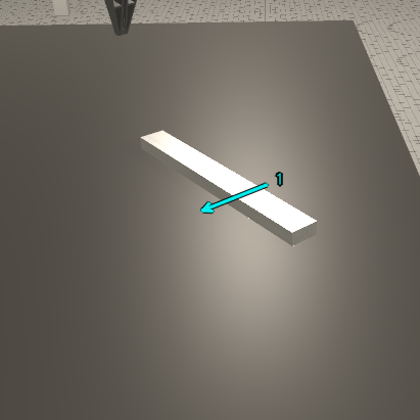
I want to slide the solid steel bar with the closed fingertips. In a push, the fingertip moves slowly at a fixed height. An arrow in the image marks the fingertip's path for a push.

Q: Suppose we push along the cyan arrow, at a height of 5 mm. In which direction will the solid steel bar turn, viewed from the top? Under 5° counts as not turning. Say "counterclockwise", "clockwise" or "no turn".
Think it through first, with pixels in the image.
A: The push goes from (266, 185) to (203, 210).
In the image, it goes mostly left.
The center of mass is at (218, 180).
The push's line passes below the center of mass.
Pushing left, below the center of mass, turns it clockwise.
Answer: clockwise
